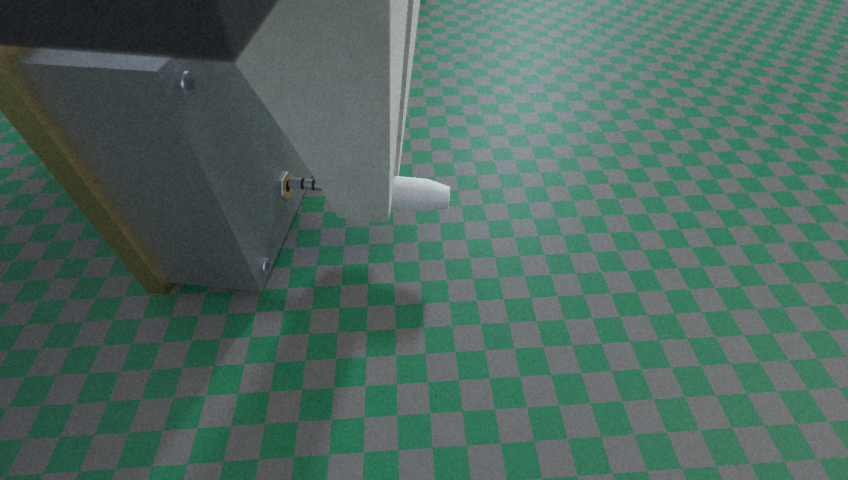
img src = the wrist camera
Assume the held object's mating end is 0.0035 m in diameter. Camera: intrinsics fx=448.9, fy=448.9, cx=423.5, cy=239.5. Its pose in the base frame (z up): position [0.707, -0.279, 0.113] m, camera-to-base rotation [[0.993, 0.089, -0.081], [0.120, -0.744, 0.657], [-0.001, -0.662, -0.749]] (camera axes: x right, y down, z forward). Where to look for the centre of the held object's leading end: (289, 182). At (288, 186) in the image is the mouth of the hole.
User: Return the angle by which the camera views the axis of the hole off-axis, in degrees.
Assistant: 68.1

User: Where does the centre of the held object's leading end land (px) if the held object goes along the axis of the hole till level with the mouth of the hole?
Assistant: (285, 182)

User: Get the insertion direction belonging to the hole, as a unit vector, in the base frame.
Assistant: [-1.00, 0.00, 0.00]

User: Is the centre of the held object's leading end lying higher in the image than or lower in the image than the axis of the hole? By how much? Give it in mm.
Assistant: 1.2 mm higher

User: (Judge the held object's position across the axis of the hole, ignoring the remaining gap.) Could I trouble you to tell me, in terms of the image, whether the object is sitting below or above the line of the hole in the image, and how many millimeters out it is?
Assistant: Above, 1.2 mm

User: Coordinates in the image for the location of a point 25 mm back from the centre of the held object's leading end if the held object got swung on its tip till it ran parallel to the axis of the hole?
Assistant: (367, 188)

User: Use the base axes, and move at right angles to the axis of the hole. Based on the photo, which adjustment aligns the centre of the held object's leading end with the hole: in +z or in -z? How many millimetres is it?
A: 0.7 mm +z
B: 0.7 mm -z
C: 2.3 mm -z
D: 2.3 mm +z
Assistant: C

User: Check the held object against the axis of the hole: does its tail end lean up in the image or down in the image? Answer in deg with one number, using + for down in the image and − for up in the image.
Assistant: 0.8

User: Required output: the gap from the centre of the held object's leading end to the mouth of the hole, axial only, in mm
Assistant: 1.2

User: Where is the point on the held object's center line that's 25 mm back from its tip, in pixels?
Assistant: (367, 189)

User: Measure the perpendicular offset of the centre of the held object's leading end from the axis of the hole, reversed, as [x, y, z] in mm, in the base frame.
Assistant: [0.0, 0.8, -2.3]

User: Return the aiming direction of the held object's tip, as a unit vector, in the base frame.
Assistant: [-1.00, 0.01, 0.01]

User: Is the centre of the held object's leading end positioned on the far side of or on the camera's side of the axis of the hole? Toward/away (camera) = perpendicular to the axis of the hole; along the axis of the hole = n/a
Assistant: Camera's side

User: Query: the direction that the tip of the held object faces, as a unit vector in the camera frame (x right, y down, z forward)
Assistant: [-0.99, -0.10, 0.08]
